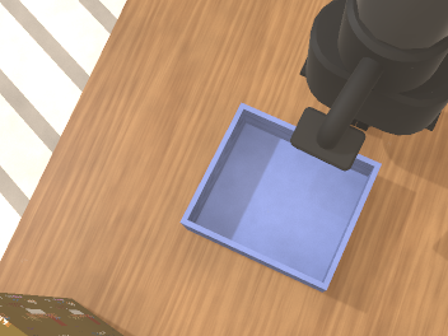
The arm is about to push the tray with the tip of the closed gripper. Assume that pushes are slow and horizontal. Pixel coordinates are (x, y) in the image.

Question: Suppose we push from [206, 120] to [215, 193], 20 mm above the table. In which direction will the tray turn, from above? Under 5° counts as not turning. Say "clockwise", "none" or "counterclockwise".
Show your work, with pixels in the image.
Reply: In the image, it goes mostly down.
The center of mass is at [281, 199].
The push's line passes left of the center of mass.
Pushing down, left of the center of mass, turns it counterclockwise.
Answer: counterclockwise
